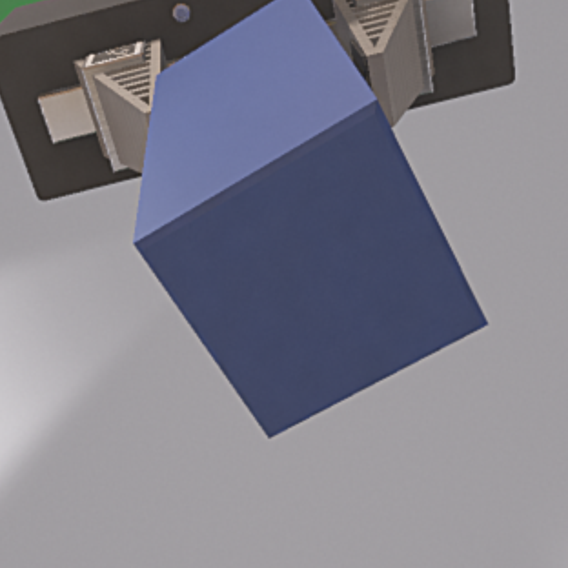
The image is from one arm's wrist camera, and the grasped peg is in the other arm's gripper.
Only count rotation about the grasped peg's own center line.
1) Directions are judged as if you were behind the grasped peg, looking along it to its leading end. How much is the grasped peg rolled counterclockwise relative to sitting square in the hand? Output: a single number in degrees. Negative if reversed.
-17
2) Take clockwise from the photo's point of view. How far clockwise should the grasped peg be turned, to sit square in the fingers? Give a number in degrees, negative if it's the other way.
17
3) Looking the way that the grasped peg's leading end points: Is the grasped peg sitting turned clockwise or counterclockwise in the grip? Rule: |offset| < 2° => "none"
clockwise
